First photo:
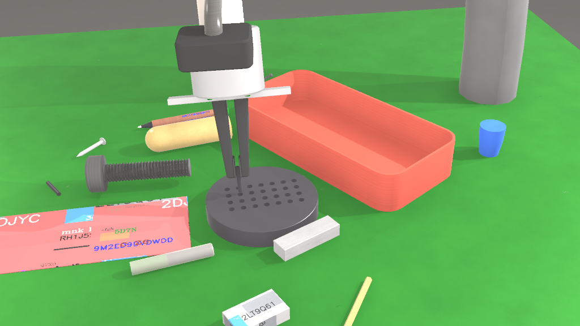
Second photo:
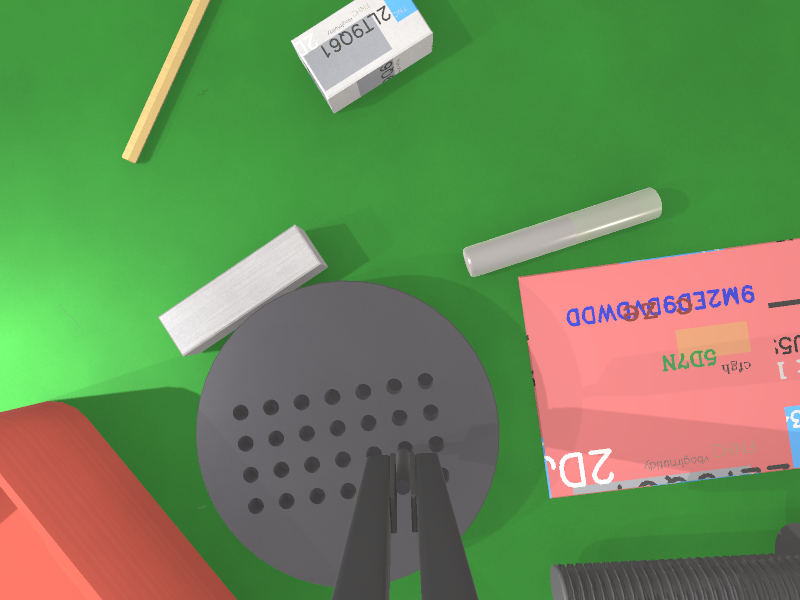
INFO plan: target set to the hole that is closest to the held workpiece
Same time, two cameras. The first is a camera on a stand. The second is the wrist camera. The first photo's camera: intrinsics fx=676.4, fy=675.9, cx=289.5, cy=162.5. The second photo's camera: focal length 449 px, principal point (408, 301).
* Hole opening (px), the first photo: (240, 194)
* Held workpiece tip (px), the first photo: (240, 191)
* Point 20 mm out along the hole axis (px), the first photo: (238, 177)
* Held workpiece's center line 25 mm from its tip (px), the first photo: (237, 169)
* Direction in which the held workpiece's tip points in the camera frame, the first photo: [0.07, 0.85, 0.53]
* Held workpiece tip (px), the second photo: (403, 454)
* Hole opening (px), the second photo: (405, 449)
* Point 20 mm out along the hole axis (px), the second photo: (402, 468)
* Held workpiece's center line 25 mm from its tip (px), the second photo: (403, 482)
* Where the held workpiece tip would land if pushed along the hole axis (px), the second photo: (403, 451)
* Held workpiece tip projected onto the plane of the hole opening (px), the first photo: (240, 193)

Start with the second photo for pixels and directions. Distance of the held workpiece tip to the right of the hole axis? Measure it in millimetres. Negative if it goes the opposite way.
-0.3

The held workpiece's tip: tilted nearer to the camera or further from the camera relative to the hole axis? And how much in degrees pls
Nearer, 1°

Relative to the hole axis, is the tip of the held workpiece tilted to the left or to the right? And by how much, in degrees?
Left, 3°

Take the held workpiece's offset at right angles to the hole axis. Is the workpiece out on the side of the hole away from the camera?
Yes

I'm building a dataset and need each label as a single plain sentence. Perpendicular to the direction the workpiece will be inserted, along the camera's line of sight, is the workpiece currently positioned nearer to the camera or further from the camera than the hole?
It is positioned further from the camera.

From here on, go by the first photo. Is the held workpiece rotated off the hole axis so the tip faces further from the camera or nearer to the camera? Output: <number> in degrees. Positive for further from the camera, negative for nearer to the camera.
-1
